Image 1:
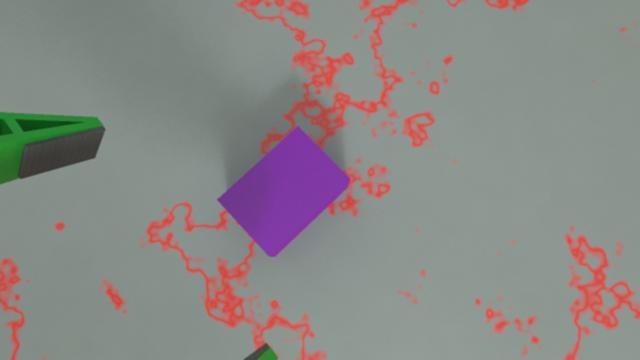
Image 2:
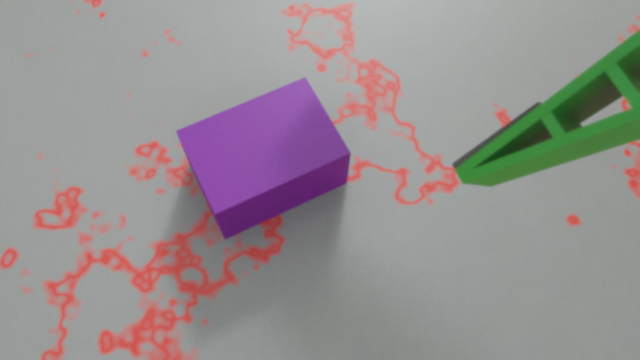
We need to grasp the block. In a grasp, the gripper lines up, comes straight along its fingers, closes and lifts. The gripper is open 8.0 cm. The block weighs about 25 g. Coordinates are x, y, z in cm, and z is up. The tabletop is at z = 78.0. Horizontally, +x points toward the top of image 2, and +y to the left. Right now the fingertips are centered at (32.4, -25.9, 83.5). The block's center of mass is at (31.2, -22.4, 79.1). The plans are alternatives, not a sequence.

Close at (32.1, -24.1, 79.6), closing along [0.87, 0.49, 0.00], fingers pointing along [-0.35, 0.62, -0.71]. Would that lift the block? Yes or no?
Yes

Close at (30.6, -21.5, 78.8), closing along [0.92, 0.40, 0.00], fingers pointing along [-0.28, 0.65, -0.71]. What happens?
It's held firmly, and lifts cleanly.

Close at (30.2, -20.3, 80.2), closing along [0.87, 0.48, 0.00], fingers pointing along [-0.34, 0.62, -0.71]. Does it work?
Yes

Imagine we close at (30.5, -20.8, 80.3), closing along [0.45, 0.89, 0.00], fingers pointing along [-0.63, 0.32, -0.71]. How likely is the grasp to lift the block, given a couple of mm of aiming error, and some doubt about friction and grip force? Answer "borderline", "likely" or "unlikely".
unlikely

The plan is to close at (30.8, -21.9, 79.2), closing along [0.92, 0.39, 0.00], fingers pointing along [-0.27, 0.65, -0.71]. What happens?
It's held firmly, and lifts cleanly.

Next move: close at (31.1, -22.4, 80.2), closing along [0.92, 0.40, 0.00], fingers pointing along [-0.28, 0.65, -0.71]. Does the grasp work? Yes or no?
Yes

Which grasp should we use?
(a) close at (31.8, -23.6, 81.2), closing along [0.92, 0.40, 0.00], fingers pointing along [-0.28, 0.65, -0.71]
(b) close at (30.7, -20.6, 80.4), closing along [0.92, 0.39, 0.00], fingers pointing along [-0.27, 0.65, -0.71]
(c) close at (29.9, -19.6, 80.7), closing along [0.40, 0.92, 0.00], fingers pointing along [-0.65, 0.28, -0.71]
(b)
